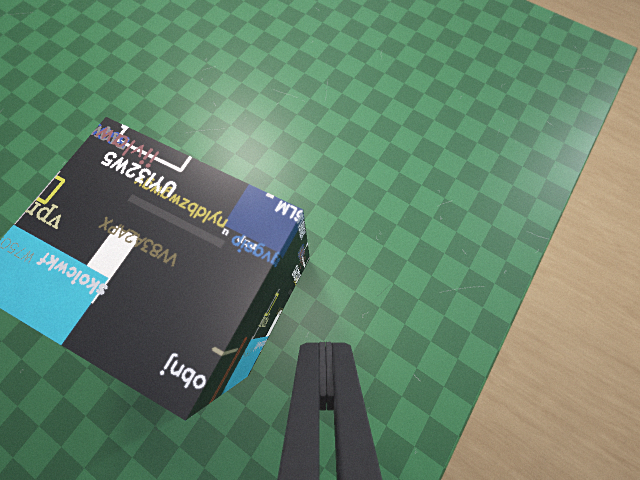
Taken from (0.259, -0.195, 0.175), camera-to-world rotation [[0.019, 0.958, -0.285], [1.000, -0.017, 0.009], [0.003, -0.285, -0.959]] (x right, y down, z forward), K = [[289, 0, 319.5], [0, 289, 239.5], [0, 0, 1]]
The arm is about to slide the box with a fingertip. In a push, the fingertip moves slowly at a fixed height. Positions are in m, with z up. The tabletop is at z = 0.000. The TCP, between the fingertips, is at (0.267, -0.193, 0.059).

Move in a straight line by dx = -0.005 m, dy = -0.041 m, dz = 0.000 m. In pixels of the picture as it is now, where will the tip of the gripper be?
(217, 337)

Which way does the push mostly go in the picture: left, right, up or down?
left

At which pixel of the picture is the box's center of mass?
(188, 267)

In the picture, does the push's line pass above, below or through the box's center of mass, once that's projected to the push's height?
Below it

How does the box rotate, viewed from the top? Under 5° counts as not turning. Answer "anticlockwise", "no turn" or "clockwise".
clockwise

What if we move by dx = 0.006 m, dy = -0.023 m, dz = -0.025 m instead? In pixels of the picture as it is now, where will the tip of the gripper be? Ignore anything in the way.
(275, 358)

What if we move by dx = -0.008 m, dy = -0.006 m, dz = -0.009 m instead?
(310, 326)
